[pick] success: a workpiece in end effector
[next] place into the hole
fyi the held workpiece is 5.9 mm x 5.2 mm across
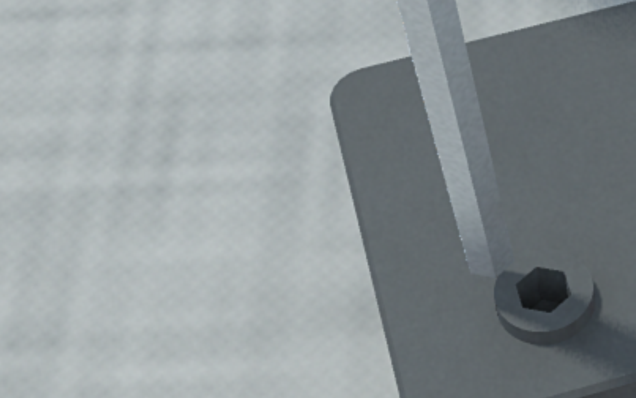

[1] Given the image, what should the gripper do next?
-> Shift the workpiece 5 mm to the right and 2 mm toward the viewer. Then push it straight in.

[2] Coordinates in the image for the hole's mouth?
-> x=543, y=289

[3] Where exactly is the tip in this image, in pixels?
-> x=490, y=259

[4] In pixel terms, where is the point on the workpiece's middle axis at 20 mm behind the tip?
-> x=463, y=150

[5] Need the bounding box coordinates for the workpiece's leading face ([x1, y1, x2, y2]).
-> [466, 239, 514, 279]

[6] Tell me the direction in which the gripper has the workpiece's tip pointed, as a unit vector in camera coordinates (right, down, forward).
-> [0.05, 0.57, 0.82]

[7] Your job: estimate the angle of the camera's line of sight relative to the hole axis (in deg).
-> 34.1

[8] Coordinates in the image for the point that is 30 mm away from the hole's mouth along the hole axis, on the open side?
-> x=514, y=125

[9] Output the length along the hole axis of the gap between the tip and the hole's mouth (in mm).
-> 5

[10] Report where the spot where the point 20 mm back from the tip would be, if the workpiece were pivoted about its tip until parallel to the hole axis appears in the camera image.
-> x=466, y=149

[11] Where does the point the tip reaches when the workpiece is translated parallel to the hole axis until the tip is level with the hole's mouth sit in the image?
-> x=495, y=284
